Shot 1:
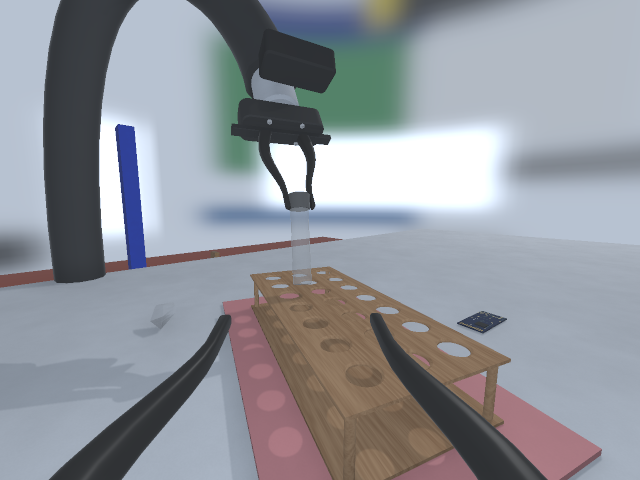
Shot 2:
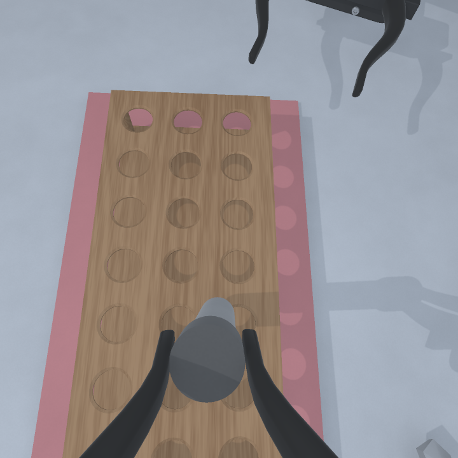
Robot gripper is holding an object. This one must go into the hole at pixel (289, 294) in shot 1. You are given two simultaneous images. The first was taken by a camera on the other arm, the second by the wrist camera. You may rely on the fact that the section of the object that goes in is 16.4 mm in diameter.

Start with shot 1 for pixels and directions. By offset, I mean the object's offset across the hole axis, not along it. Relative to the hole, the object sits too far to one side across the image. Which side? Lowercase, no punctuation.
right
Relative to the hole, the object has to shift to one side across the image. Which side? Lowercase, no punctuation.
left
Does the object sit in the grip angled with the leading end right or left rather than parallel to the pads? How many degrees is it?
3 degrees left
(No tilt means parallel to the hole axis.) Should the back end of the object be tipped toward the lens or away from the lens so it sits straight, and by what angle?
Toward the lens, 15°
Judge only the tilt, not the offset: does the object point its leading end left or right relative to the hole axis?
Right
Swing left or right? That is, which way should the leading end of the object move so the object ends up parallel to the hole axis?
Left
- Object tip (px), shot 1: (302, 284)
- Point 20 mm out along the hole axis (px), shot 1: (289, 272)
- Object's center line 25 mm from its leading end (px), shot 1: (301, 256)
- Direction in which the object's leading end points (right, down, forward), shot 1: [0.05, 0.99, -0.12]
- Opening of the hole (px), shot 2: (238, 323)
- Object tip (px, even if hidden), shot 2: (217, 314)
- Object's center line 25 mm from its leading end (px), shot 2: (215, 323)
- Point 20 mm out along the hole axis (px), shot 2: (242, 319)
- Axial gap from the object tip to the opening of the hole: 0.009 m
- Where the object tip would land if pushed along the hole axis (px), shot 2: (217, 316)
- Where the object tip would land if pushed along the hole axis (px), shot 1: (302, 294)
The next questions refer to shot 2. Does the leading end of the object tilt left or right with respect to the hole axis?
Right
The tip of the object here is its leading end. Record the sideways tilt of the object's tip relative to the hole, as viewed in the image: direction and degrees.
Right, 3°
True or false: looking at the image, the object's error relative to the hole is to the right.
False
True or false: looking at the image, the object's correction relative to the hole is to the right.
True
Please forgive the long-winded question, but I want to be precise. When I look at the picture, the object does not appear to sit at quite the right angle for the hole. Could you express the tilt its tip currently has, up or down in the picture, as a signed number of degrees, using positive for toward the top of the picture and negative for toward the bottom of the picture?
+15°
